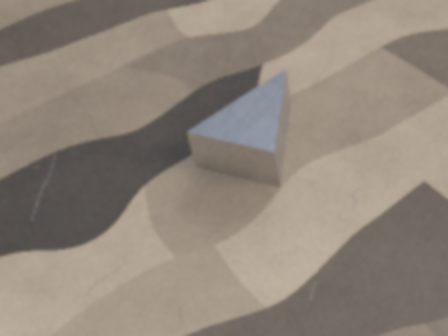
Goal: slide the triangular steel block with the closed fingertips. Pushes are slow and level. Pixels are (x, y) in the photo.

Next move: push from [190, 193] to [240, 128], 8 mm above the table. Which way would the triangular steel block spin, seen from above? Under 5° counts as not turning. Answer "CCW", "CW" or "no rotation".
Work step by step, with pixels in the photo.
In the photo, it goes mostly up.
The center of mass is at [253, 133].
The push's line passes left of the center of mass.
Pushing up, left of the center of mass, turns it clockwise.
Answer: CW
